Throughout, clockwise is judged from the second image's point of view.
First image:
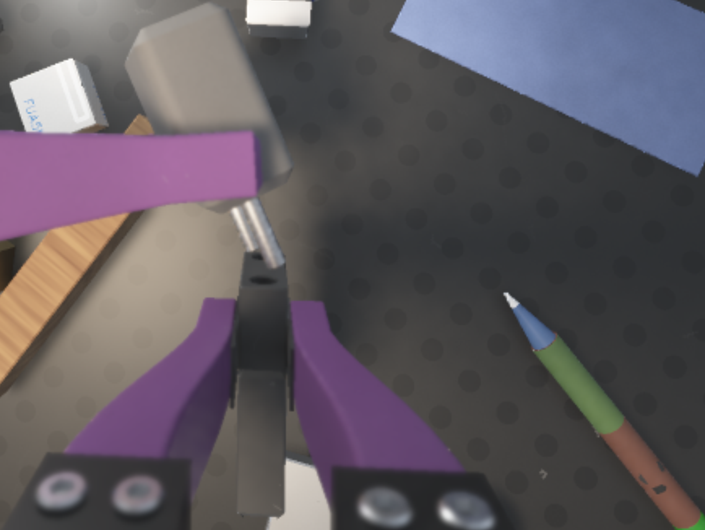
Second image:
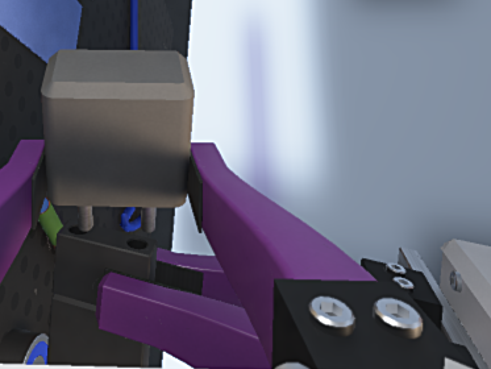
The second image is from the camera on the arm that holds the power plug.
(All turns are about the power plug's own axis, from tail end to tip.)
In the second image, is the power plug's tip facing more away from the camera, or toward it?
away
